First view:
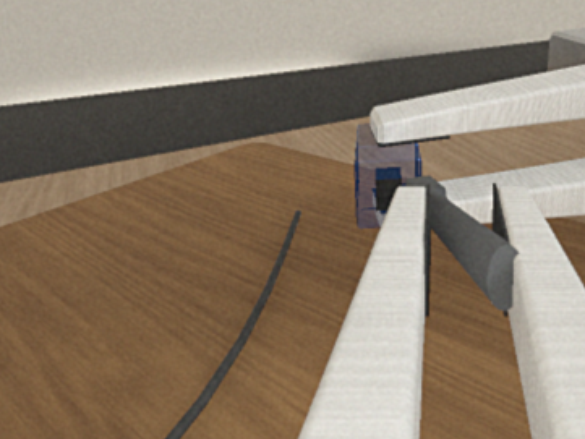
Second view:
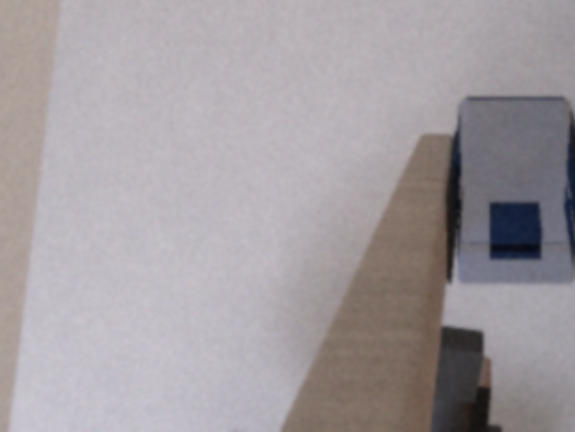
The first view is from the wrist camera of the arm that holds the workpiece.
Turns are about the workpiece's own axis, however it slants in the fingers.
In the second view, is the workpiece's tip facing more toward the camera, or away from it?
Toward
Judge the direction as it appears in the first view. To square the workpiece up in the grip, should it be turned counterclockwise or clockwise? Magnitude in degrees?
2° clockwise
